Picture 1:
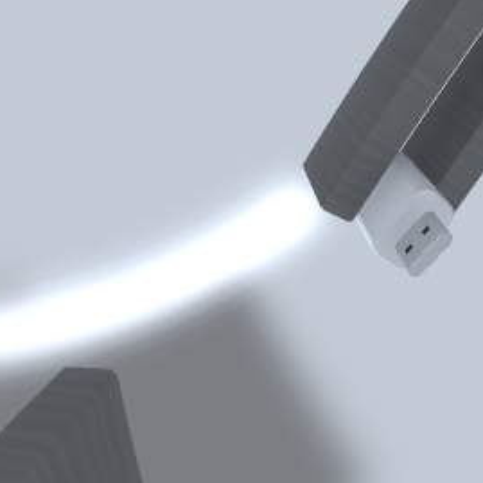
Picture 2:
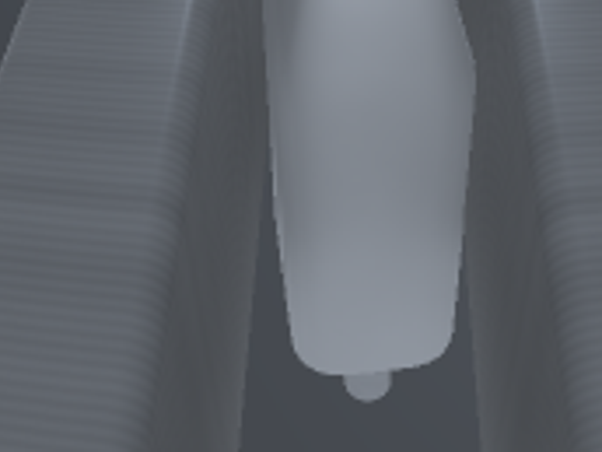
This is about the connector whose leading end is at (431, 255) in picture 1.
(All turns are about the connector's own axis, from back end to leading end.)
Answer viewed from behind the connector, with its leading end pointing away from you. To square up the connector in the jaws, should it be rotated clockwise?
yes
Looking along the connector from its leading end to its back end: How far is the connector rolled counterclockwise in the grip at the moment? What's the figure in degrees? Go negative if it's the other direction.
-9
